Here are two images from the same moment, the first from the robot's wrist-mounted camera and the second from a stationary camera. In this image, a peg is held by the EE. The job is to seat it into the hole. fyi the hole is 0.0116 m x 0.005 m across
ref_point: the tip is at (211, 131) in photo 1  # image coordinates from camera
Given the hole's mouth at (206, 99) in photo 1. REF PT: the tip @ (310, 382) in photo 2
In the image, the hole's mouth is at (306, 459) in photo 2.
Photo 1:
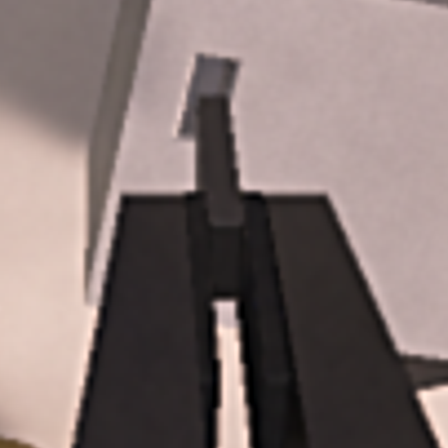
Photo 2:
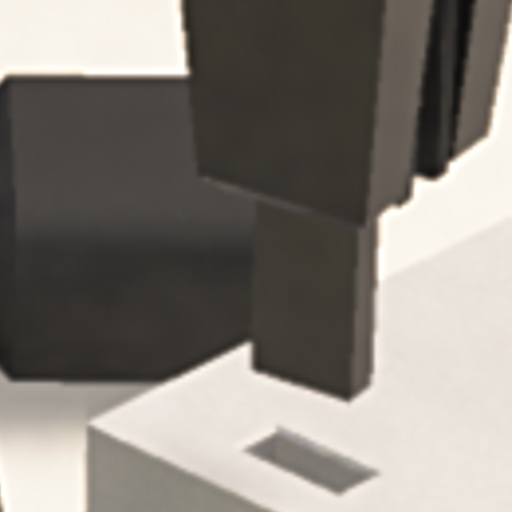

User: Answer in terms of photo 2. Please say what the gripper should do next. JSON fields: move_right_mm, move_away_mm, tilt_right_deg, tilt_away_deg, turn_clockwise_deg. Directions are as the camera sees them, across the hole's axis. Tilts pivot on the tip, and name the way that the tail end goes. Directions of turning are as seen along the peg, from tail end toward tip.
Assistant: {"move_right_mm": -0.1, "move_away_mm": -0.1, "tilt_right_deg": 0, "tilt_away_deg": 0, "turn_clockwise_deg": 11}
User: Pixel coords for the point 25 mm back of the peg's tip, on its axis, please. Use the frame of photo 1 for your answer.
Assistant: (223, 251)
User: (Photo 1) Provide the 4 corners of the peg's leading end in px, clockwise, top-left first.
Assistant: (200, 96), (224, 97), (221, 164), (198, 164)
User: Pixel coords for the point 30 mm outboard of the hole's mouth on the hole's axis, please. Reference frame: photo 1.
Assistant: (220, 237)
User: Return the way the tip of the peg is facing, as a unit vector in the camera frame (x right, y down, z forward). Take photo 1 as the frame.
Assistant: [0.00, -0.55, 0.84]
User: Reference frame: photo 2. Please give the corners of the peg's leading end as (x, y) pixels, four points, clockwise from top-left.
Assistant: (257, 373), (272, 362), (364, 391), (348, 403)
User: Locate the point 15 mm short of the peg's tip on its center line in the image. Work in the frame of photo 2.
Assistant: (317, 230)
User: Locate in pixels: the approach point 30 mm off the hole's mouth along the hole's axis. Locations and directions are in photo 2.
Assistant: (319, 156)
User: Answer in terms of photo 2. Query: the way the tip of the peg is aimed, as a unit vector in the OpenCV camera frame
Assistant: [0.00, 0.94, 0.34]
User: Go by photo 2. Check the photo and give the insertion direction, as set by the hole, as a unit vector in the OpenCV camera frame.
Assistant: [0.00, 0.94, 0.34]
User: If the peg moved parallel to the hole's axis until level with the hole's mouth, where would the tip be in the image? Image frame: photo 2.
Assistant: (307, 458)
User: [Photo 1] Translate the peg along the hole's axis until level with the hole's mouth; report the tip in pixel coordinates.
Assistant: (207, 99)
